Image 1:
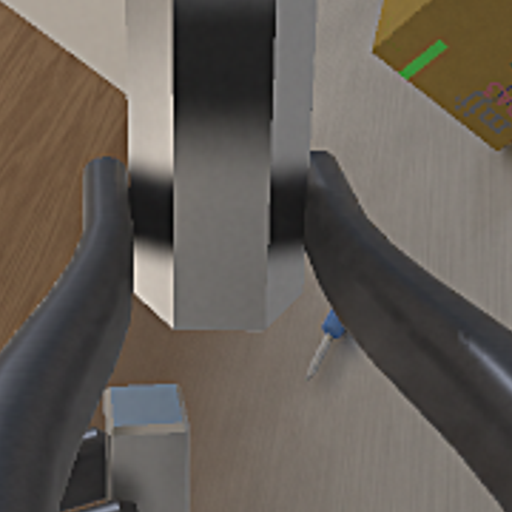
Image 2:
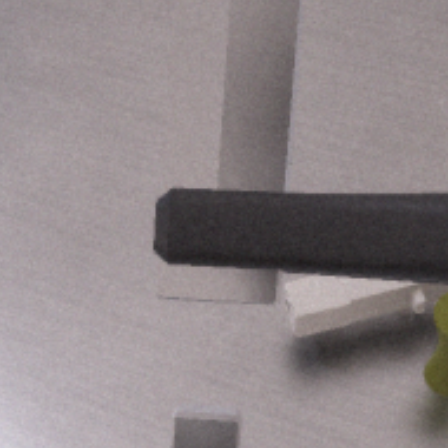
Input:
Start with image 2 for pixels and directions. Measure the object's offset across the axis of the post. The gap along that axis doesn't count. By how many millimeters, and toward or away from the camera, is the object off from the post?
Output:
8 mm away from the camera.
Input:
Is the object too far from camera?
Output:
Yes
